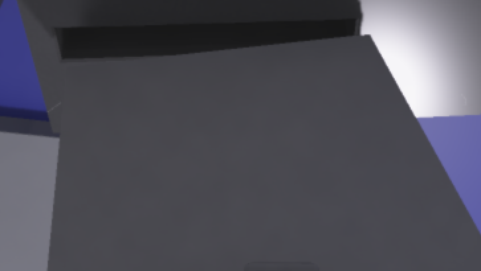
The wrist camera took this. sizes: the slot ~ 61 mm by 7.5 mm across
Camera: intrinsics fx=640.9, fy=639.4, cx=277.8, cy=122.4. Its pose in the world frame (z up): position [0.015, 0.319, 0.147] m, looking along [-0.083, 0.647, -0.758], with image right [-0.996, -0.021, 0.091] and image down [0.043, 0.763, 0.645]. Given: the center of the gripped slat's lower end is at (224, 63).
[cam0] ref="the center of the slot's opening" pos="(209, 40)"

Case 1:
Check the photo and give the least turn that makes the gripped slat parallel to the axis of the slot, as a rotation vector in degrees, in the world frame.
[0, 6, 0]
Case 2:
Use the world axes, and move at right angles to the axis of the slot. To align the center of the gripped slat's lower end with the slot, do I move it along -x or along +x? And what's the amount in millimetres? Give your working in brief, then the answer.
Move right ≈ -2.9 mm, along [-1.00, 0.01, 0.00]
Move farther from the camera ≈ -1.6 mm, along [0.01, 1.00, 0.00]
x: -2.9 × -1.0 + -1.6 × 0.01 = 2.9 mm
So: 2.9 mm +x
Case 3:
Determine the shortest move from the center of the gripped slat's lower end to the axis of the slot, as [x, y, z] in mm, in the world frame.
[2.9, -1.6, 0.0]
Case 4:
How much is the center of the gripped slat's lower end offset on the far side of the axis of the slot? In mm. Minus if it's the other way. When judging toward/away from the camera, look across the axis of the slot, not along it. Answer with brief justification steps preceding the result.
Leading end at (224, 63), slot at (209, 40)
Gap along the axis ≈ 6.1 mm
Pushed straight in, it lands at (223, 46)
Its miss has a component of 6.3 px farther from the camera
Scale that way ≈ 4.06 px/mm
Offset = 6.3 / 4.06 = 1.6 mm
So: 1.6
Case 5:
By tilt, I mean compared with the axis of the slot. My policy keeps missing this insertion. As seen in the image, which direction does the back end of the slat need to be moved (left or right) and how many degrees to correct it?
Left, 6 degrees
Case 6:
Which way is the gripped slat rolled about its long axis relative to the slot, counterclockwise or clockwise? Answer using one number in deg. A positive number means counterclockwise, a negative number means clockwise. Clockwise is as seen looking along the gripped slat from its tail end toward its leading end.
1
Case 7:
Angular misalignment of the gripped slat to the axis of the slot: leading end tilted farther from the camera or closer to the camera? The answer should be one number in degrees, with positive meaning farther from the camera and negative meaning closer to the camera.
0
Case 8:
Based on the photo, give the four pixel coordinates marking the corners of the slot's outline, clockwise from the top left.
(53, 29), (356, 20), (353, 50), (61, 60)
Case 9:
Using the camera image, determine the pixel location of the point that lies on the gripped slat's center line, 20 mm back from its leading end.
(238, 127)
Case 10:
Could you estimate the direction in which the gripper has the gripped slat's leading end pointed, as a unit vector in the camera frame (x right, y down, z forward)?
[-0.19, -0.64, 0.74]
